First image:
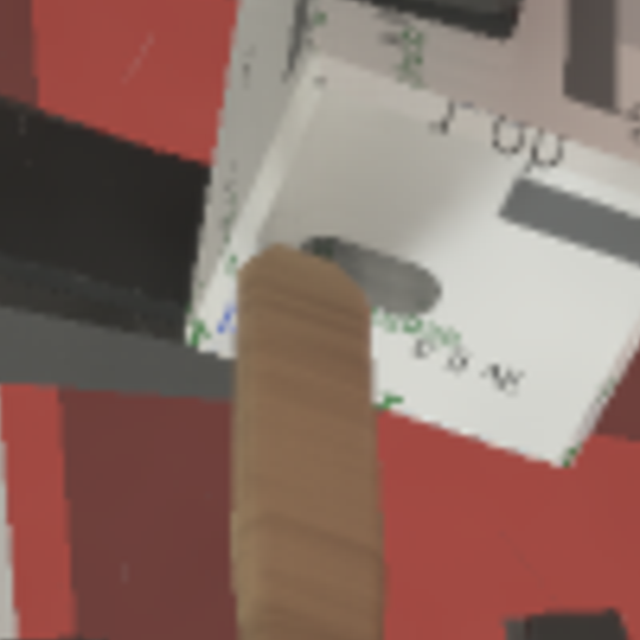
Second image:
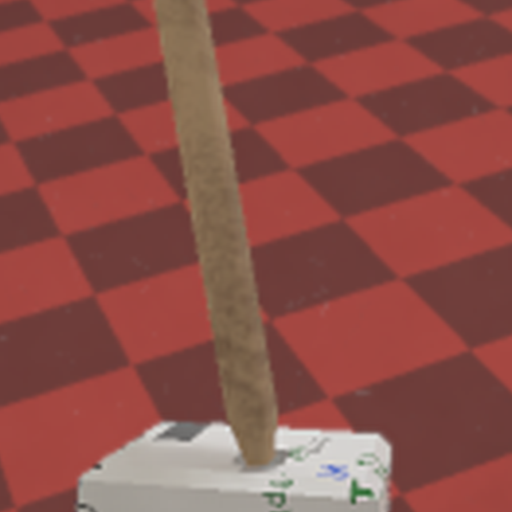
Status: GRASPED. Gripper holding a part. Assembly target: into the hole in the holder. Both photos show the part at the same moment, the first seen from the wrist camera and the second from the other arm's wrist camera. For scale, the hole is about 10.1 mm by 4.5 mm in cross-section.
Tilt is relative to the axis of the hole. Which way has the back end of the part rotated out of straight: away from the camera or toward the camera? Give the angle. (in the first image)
Toward the camera, 12°

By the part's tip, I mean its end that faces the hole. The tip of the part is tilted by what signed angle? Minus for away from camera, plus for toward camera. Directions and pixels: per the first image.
-12°

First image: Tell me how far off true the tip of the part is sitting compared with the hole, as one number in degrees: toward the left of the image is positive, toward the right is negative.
4°

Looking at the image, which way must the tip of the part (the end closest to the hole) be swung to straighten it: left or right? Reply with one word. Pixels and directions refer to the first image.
right
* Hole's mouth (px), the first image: (366, 277)
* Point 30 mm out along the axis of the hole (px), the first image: (336, 592)
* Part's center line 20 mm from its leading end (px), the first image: (305, 412)
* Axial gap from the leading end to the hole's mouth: 0.4 mm
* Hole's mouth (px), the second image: (262, 457)
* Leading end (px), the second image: (261, 461)
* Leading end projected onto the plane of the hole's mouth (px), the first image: (302, 262)
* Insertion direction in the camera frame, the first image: [0.07, -0.65, 0.76]
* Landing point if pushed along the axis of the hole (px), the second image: (261, 465)

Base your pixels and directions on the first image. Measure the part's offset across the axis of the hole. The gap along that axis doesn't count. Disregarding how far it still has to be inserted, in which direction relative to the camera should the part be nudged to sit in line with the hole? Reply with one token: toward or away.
away
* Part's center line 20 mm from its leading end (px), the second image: (221, 231)
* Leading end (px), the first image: (302, 266)
